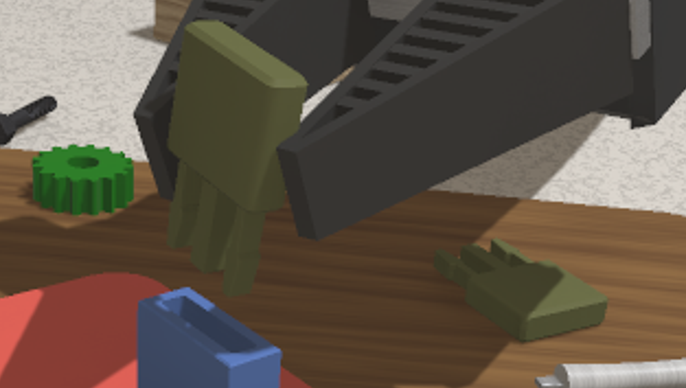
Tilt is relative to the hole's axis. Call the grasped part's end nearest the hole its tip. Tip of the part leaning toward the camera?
No
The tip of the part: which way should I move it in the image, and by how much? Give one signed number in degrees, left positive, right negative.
-6.6°
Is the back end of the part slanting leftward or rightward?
It slants rightward.
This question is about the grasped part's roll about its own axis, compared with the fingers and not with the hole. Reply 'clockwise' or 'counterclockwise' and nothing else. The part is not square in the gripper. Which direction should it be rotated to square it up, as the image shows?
counterclockwise
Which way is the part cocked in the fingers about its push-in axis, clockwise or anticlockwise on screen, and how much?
clockwise, 14.3°
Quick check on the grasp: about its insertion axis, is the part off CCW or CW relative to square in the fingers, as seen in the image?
CW
